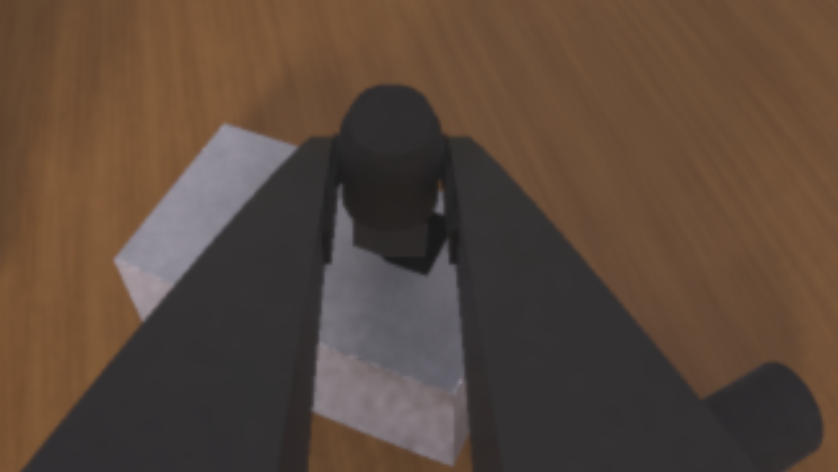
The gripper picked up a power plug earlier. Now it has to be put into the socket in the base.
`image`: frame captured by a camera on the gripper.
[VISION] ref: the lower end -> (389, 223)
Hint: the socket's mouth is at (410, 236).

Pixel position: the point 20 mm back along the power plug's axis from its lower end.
(390, 162)
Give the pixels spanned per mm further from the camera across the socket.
3.8
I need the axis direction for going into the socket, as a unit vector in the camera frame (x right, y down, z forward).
[0.05, 0.73, 0.68]
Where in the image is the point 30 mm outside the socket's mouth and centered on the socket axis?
(405, 132)
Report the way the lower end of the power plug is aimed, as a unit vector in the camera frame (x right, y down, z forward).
[-0.02, 0.64, 0.77]
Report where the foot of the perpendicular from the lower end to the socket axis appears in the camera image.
(409, 209)
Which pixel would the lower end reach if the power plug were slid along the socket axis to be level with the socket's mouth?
(391, 250)
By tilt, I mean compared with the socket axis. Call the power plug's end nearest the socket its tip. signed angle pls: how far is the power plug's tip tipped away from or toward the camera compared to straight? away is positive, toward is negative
+7°
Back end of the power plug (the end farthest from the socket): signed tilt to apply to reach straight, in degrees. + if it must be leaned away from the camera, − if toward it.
7°
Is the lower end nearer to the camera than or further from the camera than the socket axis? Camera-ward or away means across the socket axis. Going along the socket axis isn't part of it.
Nearer
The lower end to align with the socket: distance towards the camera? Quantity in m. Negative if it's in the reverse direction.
-0.0032
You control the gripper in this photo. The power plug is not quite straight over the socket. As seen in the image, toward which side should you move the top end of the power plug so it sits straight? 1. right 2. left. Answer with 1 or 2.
2
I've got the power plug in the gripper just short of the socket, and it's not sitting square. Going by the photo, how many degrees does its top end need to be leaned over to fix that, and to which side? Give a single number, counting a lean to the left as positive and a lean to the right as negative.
3°
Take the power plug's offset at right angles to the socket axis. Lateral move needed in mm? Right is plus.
4.1 mm
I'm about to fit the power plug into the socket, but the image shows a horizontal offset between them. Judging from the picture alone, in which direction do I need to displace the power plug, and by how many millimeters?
Right, 4.1 mm.
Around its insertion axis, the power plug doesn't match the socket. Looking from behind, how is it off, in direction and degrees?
Counter-clockwise by 25°
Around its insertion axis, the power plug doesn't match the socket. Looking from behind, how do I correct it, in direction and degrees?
Clockwise by 25°
